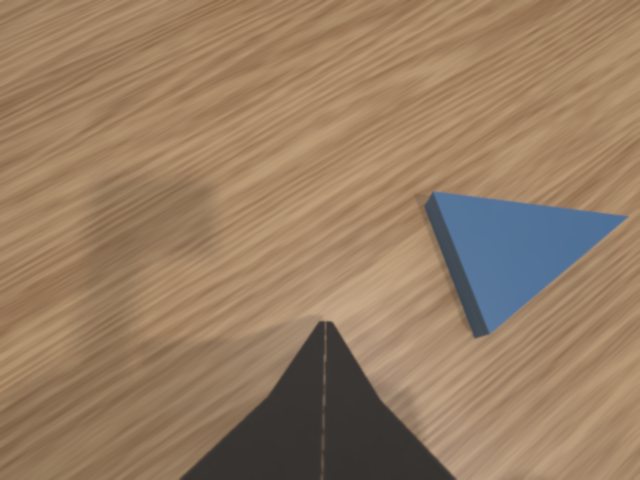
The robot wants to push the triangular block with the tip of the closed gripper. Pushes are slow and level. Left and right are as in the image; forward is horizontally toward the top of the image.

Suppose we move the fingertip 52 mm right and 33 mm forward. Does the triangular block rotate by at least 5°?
Yes.
